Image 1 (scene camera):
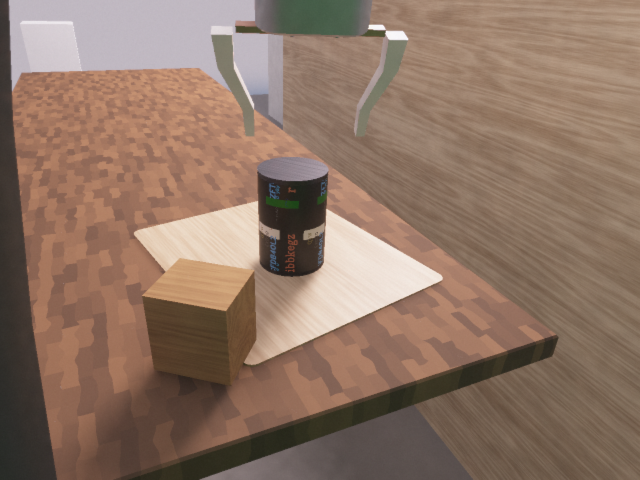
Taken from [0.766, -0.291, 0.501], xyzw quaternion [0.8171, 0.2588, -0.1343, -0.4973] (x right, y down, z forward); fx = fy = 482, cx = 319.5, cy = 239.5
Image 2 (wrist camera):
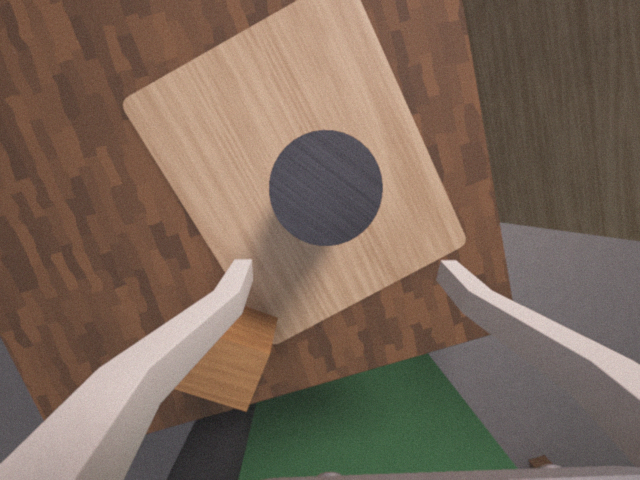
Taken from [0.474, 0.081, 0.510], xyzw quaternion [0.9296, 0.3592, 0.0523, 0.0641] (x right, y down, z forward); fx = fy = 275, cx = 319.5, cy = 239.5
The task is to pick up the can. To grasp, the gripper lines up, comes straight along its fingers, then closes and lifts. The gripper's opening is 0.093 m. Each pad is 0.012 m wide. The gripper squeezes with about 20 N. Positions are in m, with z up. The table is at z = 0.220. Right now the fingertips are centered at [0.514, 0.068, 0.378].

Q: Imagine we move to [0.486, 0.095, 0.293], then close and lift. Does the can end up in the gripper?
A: Yes

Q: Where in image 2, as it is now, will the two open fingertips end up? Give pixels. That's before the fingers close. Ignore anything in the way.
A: [268, 192] and [387, 194]
